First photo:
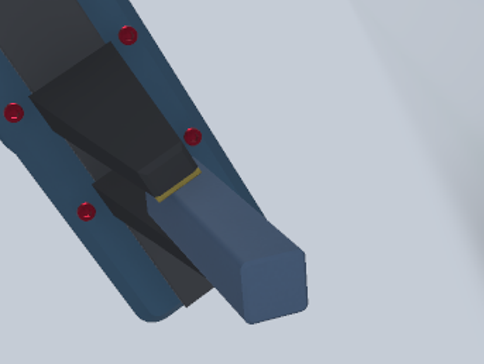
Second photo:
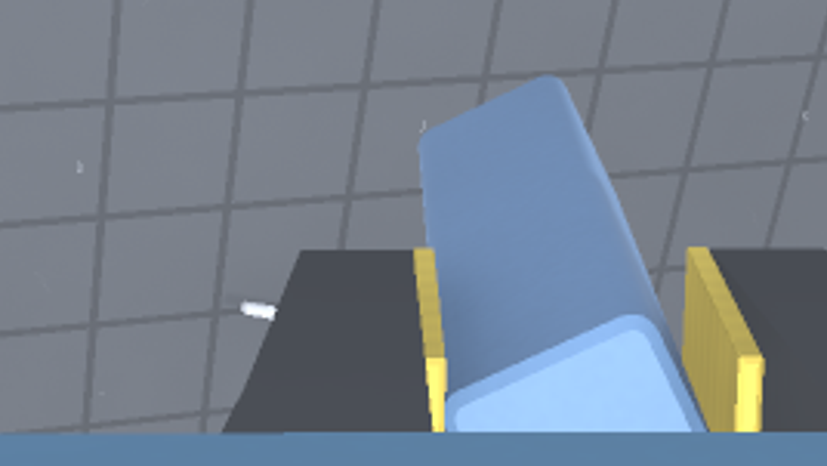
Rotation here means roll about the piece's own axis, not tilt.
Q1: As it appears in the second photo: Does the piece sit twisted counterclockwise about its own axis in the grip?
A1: yes
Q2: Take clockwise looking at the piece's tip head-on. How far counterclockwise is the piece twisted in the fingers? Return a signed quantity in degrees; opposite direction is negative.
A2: -26
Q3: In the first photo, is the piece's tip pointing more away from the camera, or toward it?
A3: toward
